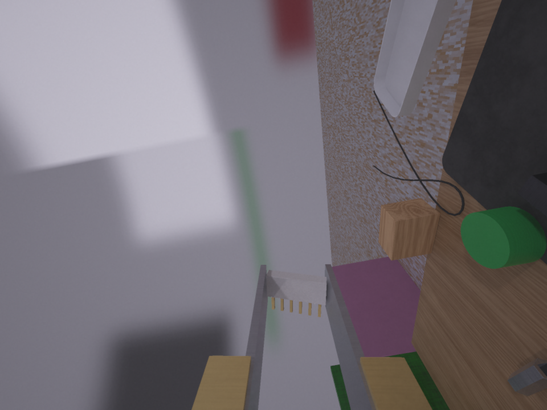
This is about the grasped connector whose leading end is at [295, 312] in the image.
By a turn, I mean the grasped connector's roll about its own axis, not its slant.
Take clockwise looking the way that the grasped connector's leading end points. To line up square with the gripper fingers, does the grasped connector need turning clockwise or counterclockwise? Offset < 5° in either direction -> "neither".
Counterclockwise
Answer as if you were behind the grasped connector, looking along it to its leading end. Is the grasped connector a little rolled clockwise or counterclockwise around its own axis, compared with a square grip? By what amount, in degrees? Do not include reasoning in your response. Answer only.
Clockwise, 12°
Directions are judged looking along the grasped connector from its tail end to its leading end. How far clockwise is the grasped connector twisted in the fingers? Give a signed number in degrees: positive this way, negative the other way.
12
